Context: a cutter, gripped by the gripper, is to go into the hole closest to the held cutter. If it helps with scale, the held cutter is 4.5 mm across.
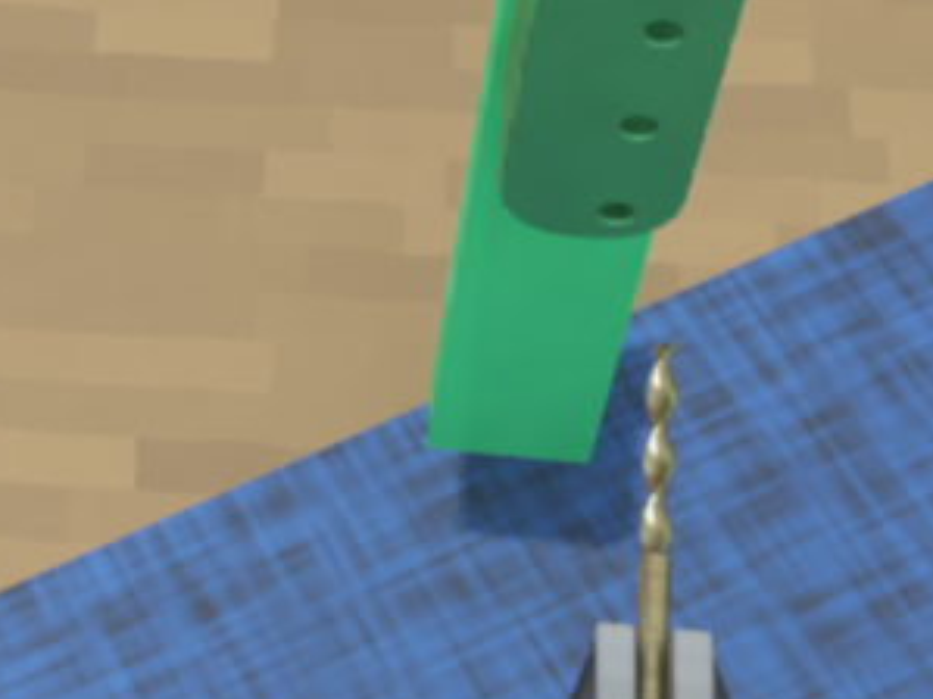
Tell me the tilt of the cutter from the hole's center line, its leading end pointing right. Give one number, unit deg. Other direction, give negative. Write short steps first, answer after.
Leading end at (664, 348)
50 mm back along its center line: (651, 653)
If it were straight, that would be at (664, 664)
The difference has a component of 12.9 px left
At about 7.44 px/mm, that's 12.9 / 7.44 = 1.7 mm
Its tail end leans asin(1.7 / 50) = 2° that way, so its leading end points right
So: 2

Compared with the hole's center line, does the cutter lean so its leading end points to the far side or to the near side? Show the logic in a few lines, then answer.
Leading end at (664, 348)
50 mm back along its center line: (651, 653)
If it were straight, that would be at (664, 664)
The difference has a component of 9.3 px to the near side
At about 2.95 px/mm, that's 9.3 / 2.95 = 3.2 mm
Its tail end leans asin(3.2 / 50) = 4° that way, so its leading end points to the far side
So: far side
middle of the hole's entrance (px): (616, 213)
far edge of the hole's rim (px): (616, 222)
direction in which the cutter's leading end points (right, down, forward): [0.17, -0.78, 0.60]
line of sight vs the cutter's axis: 57°
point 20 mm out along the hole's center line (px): (614, 327)
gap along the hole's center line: 22.4 mm
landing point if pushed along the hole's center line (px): (665, 219)
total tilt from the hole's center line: 4°
